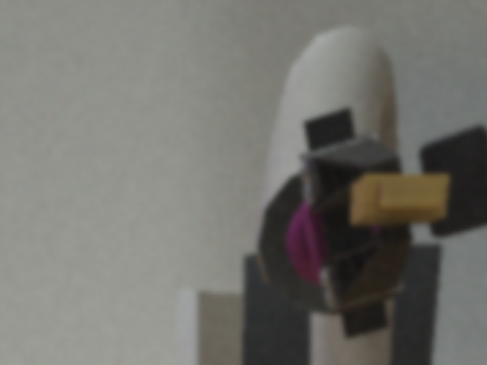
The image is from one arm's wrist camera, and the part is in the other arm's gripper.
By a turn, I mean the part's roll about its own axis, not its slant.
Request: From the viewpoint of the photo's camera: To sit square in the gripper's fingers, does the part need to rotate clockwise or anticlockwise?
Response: Anticlockwise
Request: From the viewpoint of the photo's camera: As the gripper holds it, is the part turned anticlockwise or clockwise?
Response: Clockwise
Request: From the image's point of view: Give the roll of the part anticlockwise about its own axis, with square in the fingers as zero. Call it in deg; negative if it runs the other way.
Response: -15
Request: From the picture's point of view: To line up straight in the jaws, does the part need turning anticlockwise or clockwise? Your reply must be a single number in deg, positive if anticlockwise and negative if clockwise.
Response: 15
